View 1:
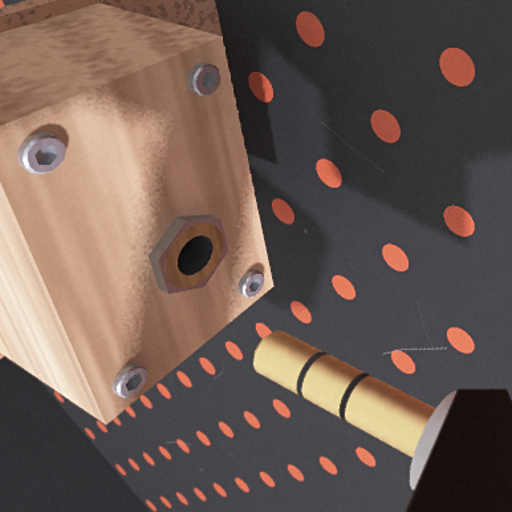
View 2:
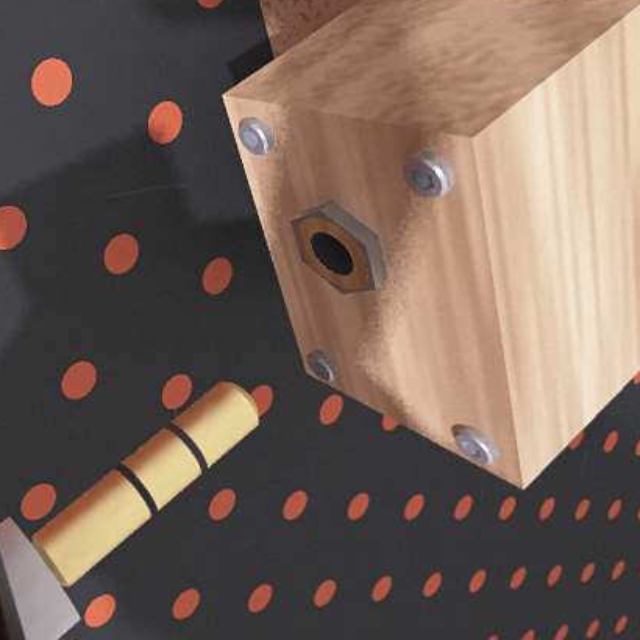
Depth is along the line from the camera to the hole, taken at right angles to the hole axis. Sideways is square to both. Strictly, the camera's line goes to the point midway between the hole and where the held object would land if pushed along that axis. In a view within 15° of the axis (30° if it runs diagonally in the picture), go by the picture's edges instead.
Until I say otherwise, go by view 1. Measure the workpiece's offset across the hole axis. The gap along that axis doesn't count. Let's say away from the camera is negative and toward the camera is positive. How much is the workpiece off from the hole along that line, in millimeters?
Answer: +5.1 mm
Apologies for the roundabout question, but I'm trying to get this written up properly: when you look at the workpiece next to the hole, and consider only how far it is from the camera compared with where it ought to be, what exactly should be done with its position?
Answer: Move it farther from the camera
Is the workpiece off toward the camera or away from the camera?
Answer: toward the camera
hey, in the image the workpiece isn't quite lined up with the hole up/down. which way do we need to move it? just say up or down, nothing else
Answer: up
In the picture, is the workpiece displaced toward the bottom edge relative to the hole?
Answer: Yes
